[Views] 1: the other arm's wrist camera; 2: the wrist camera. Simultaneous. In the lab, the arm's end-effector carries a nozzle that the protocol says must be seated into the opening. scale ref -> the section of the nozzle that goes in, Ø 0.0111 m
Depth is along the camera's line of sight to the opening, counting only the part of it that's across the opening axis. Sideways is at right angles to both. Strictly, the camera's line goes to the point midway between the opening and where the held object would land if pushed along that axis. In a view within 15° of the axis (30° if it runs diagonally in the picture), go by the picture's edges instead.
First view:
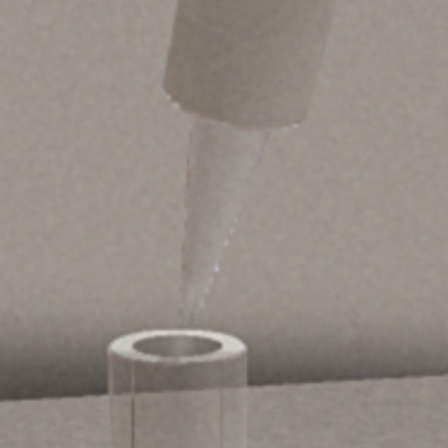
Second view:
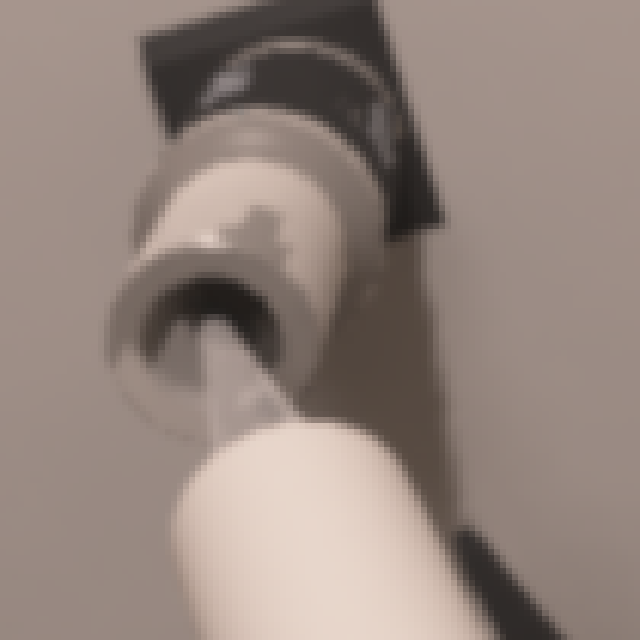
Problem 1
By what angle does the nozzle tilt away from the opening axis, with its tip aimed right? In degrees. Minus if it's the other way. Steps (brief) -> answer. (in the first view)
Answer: Tip at (187, 321)
30 mm back along its center line: (231, 118)
If it were straight, that would be at (187, 99)
The difference has a component of 42.4 px right
At about 7.81 px/mm, that's 42.4 / 7.81 = 5.4 mm
Its back end leans asin(5.4 / 30) = 10° that way, so its tip points left
Final answer: -10
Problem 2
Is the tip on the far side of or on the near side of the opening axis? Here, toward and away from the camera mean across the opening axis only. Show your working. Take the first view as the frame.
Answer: The first view: tip at (187, 321), opening at (177, 345)
The second view: tip at (213, 330), opening at (212, 343)
Let g be the gap along the axis, d the offset away from the first view's camera, and s the offset to the right in the first view
s ≈ 1.4 mm
In the first view it looks 3.3 mm out along the axis: 0.97 g + 0.25 d = 3.3
In the second view it looks -0.3 mm across the axis (right is positive): -0.74 d + 0.67 s = -0.3
Solving: g = 3.0 mm, d = 1.7 mm
Final answer: far side
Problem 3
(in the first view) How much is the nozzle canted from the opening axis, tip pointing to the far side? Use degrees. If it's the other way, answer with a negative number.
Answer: 18
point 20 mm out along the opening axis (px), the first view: (177, 199)
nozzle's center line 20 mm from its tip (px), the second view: (259, 444)
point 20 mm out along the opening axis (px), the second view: (181, 414)
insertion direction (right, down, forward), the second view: [0.01, -0.23, 0.97]
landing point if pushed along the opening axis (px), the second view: (218, 320)
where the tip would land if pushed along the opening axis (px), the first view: (187, 342)
